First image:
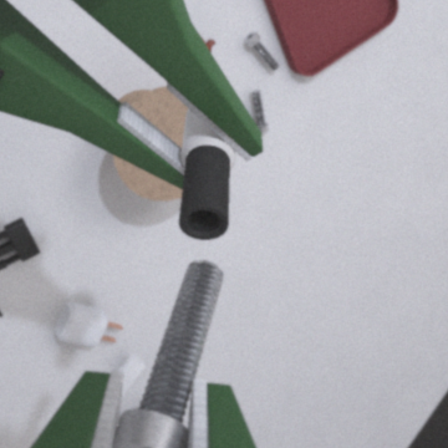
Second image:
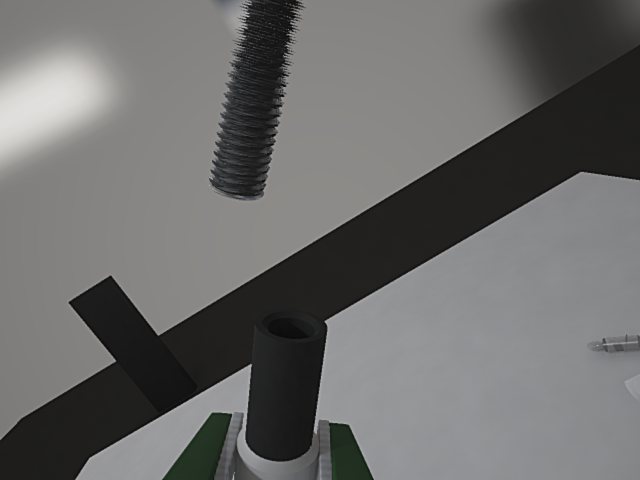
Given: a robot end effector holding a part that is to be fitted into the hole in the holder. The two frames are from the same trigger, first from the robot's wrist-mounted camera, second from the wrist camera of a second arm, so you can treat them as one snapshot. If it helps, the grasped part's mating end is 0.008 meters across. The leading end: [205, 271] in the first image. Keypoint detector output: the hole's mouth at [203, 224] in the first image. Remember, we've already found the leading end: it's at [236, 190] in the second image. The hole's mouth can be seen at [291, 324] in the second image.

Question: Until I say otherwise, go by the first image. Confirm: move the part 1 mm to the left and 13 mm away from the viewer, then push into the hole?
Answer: Not yet. Tilt the part's tail end 11 deg to the right, pivoting on its leading end. Then make that move, and slide it straight in.

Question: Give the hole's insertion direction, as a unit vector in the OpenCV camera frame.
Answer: [0.04, -0.67, 0.74]

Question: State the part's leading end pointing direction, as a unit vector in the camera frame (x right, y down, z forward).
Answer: [0.24, -0.64, 0.73]

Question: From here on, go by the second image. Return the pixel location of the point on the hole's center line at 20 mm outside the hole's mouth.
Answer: [303, 214]

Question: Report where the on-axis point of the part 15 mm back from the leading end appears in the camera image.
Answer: [257, 81]

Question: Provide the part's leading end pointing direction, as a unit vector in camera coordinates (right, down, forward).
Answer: [-0.26, 0.88, 0.39]

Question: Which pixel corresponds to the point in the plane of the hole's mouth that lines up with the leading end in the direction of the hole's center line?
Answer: [225, 344]

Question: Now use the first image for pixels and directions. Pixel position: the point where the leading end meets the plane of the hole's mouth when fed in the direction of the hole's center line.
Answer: [210, 187]
